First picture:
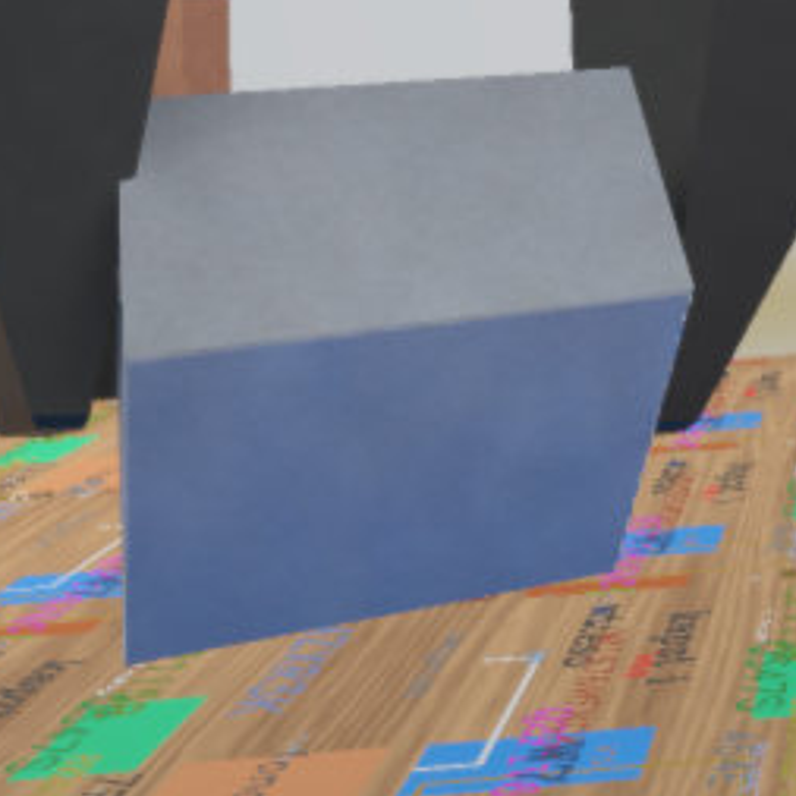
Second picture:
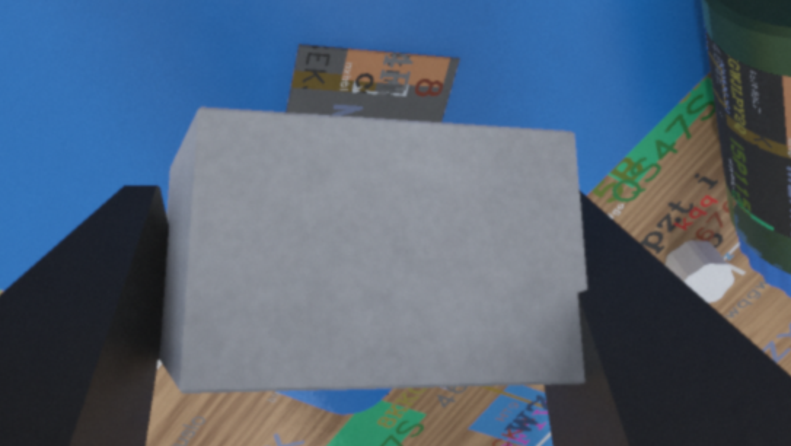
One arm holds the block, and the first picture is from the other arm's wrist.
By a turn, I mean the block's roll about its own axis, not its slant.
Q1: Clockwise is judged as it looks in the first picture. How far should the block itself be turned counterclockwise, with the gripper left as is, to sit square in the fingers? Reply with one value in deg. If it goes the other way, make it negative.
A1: -16
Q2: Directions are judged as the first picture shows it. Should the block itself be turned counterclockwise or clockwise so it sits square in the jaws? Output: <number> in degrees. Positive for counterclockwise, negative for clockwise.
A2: -16
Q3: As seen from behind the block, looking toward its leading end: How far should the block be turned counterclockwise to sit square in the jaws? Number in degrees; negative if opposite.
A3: +16
